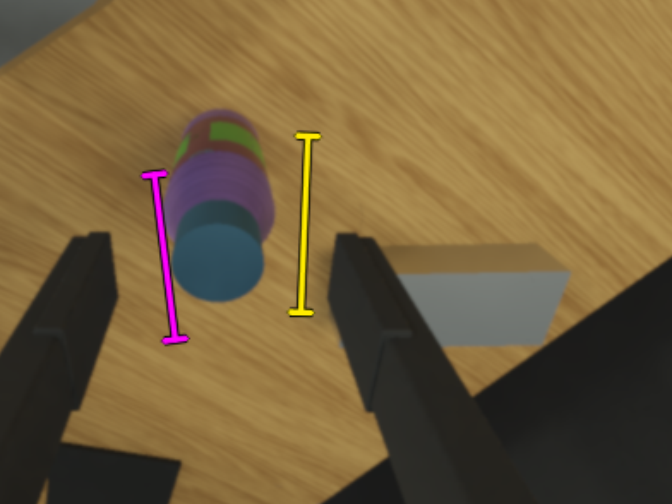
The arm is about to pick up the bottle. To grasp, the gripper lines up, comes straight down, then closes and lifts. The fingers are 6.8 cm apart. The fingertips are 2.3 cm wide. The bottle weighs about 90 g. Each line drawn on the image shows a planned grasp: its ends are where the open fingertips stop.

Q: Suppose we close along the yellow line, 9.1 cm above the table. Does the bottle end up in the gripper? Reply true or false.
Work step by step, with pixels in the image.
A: Open fingertips: (308, 136) and (300, 312)
Way in: clear.
Between the pads: nothing. They close 0.3 cm to the side of it.
Answer: false
